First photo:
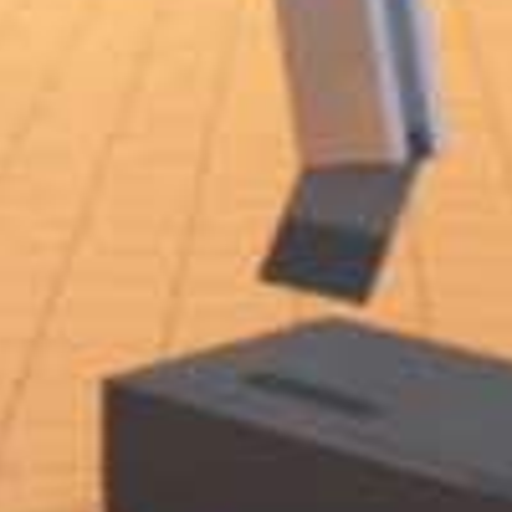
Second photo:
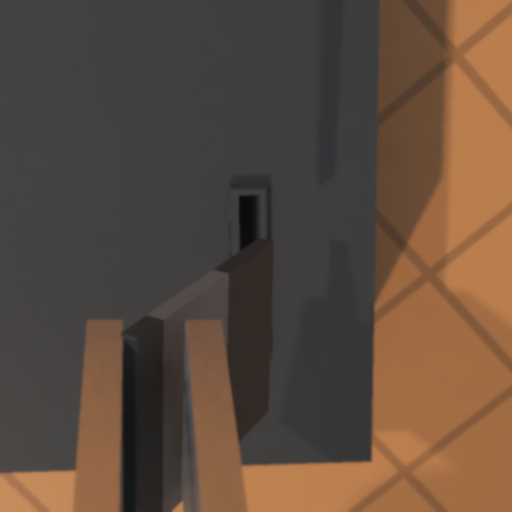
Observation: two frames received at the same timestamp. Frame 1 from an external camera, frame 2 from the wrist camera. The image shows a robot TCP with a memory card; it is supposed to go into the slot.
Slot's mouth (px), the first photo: [310, 388]
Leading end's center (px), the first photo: [309, 293]
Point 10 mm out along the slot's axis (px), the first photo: [310, 332]
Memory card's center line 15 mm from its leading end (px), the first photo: [341, 214]
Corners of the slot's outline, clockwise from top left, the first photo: [249, 375], [261, 371], [373, 402], [361, 406]
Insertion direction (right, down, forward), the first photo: [0.02, 0.99, 0.10]
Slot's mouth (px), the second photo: [250, 275]
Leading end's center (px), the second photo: [264, 325]
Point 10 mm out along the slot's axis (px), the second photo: [258, 303]
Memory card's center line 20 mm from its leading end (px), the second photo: [187, 392]
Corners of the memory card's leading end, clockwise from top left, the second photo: [259, 237], [274, 240], [269, 410], [254, 406]
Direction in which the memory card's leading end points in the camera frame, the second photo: [0.55, -0.20, 0.81]
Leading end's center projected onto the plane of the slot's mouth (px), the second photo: [250, 276]
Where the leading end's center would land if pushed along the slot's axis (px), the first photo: [310, 388]
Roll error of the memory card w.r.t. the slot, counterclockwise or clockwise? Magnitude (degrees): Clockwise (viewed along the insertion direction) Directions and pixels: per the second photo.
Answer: 2 deg clockwise
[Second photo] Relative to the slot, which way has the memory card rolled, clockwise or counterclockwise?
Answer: Clockwise
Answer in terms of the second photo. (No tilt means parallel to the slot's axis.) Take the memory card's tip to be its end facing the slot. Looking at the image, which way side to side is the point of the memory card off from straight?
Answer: Right
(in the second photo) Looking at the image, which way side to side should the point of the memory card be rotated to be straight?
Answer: Left
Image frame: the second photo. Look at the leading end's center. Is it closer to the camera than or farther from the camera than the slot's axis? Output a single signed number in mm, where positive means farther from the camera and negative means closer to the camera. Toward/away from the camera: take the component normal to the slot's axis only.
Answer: 0.0
